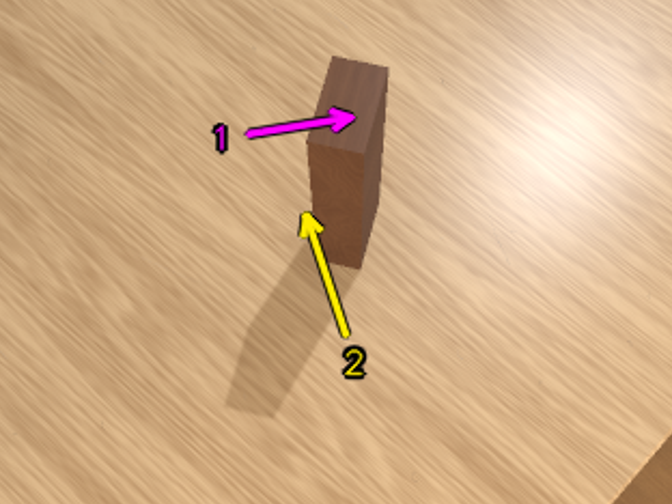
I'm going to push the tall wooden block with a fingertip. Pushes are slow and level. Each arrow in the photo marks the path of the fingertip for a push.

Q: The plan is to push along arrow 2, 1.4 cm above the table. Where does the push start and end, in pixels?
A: From (345, 334) to (306, 215)

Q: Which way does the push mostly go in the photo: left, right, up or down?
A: up

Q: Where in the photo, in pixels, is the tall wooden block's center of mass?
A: (348, 176)

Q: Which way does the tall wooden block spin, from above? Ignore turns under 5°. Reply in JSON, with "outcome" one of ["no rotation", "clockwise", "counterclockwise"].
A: {"outcome": "clockwise"}
